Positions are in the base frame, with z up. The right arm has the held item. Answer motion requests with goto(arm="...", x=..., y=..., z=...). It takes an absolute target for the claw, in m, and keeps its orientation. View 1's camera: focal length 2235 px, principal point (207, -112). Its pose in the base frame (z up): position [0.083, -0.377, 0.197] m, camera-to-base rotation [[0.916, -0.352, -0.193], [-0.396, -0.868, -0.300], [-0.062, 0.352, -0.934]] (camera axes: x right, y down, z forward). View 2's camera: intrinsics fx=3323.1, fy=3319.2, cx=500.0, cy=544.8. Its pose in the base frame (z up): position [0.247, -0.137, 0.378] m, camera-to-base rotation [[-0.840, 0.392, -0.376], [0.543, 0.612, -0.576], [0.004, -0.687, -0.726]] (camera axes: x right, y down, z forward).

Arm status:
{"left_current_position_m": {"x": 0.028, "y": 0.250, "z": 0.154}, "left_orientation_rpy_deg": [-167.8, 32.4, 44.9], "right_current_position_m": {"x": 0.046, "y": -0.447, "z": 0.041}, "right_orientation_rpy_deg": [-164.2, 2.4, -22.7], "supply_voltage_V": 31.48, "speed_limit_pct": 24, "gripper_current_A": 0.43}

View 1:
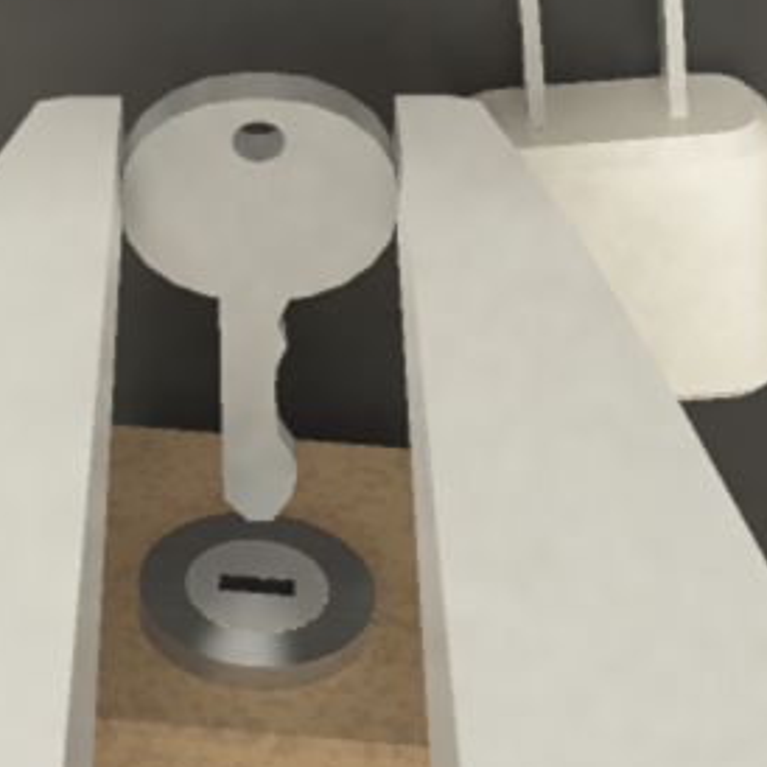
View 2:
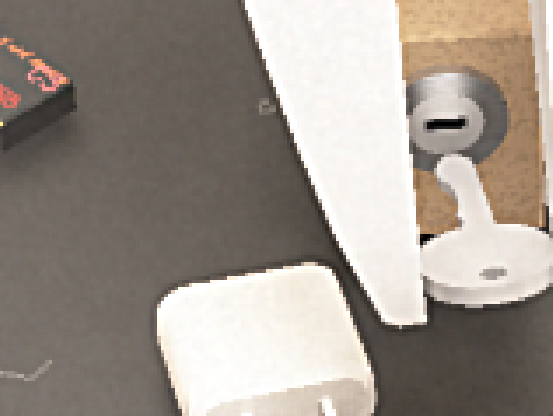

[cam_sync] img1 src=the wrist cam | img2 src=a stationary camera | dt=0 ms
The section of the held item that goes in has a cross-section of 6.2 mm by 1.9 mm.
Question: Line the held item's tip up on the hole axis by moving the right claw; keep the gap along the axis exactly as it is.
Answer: goto(arm="right", x=0.046, y=-0.447, z=0.045)
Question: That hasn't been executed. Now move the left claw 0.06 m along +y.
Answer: goto(arm="left", x=0.028, y=0.310, z=0.154)
